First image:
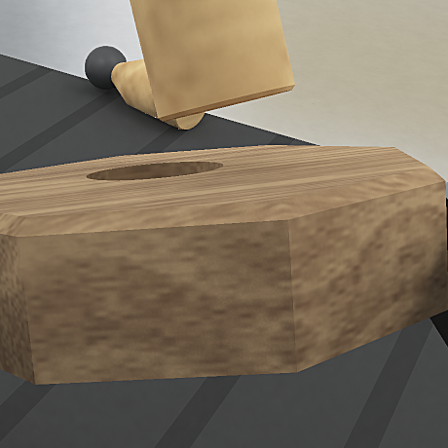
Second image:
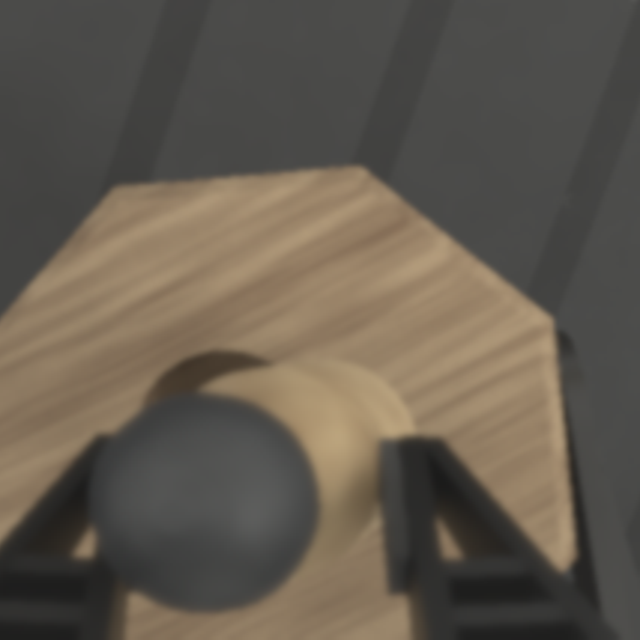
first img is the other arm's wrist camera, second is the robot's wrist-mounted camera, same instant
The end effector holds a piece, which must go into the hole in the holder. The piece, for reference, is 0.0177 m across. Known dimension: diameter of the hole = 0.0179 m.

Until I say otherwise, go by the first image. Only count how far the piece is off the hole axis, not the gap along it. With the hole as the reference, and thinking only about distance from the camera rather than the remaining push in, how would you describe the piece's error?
Closer to the camera than the target
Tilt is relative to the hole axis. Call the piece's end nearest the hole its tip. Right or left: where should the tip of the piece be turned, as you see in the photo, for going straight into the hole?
left
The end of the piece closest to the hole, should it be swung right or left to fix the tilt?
It should be swung left.
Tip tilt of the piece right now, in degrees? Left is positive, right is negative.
-9°
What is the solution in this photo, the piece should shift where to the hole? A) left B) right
A
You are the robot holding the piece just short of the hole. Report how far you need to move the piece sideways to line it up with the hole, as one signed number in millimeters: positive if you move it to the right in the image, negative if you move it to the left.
-9.9 mm
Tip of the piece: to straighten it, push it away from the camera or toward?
Away
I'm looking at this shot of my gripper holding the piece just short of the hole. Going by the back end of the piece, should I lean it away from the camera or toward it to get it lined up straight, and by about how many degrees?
Toward the camera, 4°
